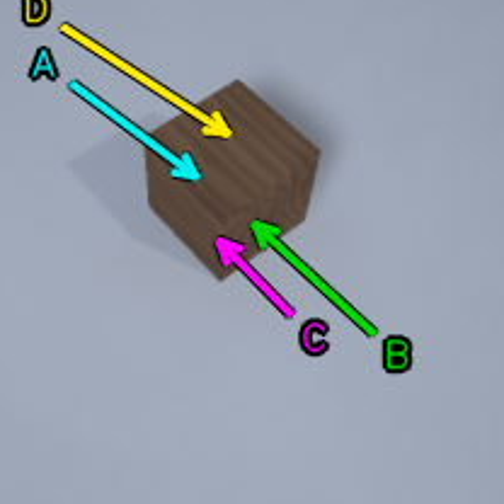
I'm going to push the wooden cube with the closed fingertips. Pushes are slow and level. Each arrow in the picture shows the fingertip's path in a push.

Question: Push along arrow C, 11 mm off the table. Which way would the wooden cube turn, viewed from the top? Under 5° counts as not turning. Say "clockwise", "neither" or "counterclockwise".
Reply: clockwise
